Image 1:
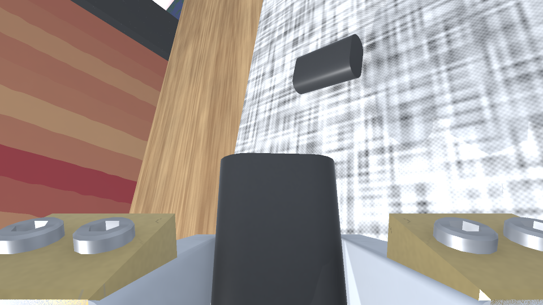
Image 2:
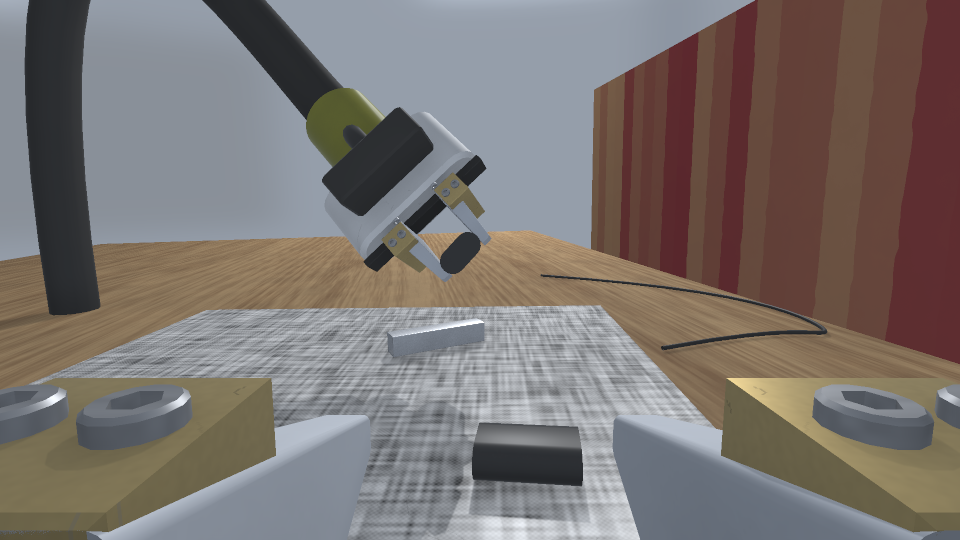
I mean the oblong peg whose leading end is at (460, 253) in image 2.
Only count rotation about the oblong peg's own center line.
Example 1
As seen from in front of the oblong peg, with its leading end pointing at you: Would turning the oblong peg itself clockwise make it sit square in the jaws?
Yes
